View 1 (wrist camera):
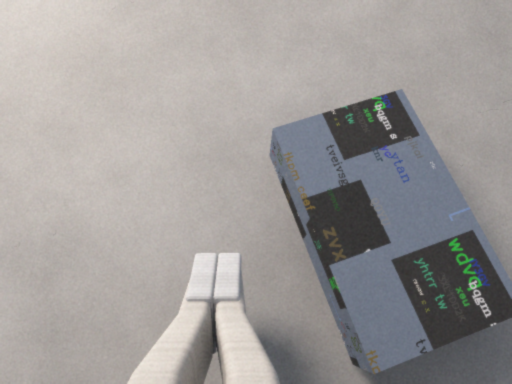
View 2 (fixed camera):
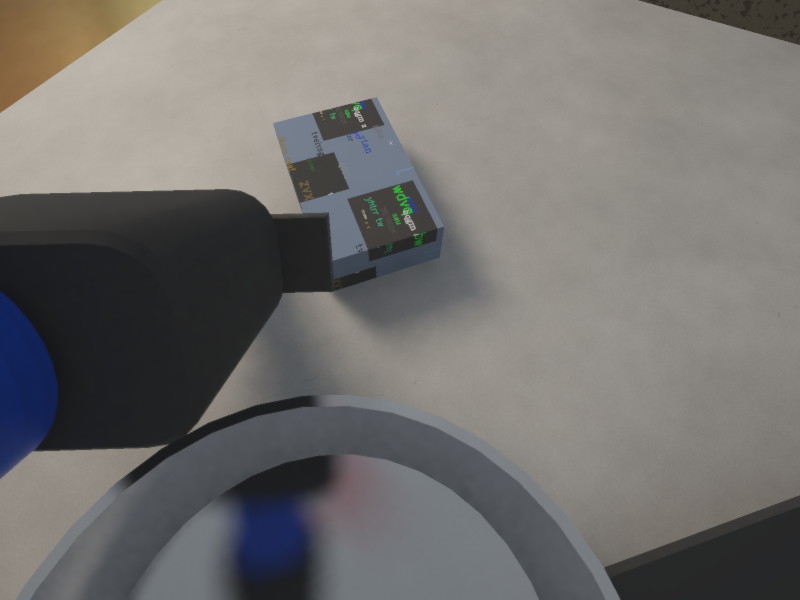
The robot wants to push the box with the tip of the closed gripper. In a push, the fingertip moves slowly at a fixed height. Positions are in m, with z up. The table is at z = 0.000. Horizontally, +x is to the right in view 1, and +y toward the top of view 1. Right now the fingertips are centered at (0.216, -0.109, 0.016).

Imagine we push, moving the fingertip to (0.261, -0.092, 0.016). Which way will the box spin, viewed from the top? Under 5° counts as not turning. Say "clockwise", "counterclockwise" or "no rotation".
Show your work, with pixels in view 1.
The push goes from (219, 280) to (352, 232).
In view 1, it goes mostly right.
The center of mass is at (378, 221). Projected to the push's height, it's at (382, 217).
The push's line passes through the center of mass.
Pushing right, through the center of mass, slides it with almost no turn.
Answer: no rotation
